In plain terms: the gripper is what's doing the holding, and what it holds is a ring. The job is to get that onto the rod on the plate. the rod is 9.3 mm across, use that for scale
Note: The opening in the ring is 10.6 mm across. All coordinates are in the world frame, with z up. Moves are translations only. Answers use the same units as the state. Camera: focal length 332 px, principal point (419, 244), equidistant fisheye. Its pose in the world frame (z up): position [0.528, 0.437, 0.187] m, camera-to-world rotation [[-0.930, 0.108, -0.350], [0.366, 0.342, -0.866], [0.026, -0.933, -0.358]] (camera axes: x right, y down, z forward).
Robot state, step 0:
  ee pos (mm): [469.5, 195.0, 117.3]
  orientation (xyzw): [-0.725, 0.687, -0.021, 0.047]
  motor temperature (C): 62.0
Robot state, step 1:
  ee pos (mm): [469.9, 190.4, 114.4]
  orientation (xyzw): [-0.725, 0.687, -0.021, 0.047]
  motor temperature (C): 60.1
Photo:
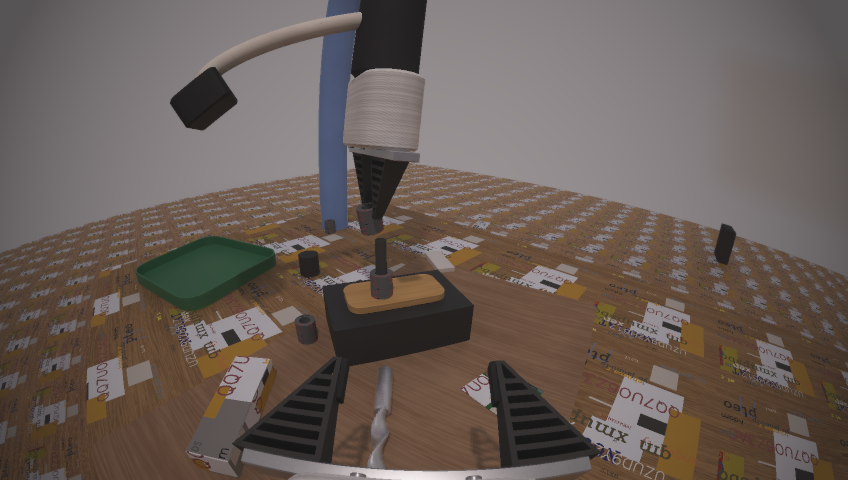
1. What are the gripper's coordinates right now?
[469.9, 190.4, 114.4]
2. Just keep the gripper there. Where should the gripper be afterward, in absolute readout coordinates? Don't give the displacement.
[469.9, 190.4, 114.4]
